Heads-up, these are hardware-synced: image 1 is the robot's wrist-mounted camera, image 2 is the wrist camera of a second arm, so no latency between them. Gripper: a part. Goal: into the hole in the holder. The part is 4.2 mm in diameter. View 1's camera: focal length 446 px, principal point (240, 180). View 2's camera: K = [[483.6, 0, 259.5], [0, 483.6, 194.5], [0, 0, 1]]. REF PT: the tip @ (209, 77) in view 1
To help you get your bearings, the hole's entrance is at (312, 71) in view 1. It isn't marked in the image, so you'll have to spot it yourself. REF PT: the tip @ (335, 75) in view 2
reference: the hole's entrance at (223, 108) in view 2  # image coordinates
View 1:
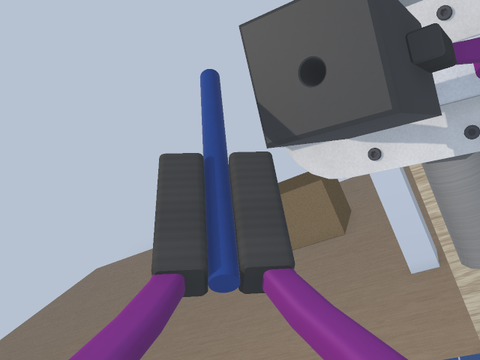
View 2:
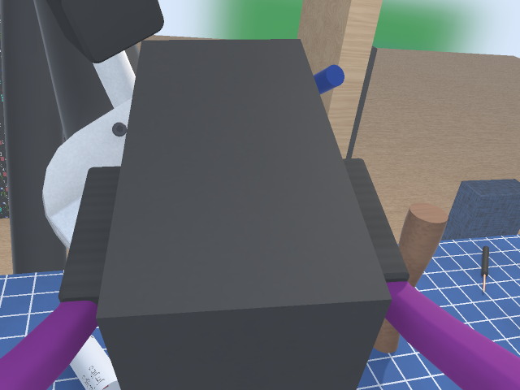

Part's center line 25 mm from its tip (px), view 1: (215, 153)
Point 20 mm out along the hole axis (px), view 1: (261, 59)
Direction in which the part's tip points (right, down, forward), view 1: [-0.09, -0.68, 0.72]
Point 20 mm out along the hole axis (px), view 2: (219, 57)
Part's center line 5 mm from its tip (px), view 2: (321, 82)
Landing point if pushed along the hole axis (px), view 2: (337, 79)
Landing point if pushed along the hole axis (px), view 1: (214, 78)
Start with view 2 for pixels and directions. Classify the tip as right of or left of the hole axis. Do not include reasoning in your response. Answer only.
Right
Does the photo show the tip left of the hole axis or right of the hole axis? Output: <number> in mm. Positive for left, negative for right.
-22.4
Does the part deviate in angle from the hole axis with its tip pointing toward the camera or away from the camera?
Toward
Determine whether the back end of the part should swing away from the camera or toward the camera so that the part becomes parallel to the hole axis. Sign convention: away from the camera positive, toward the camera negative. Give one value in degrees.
-41.7
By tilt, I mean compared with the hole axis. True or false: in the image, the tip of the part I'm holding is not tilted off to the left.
True
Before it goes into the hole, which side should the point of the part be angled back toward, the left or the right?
It should be angled back toward the left.
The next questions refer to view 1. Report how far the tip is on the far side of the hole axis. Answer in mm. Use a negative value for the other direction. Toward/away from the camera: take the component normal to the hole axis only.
21.9
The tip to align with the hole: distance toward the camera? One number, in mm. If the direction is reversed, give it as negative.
21.9
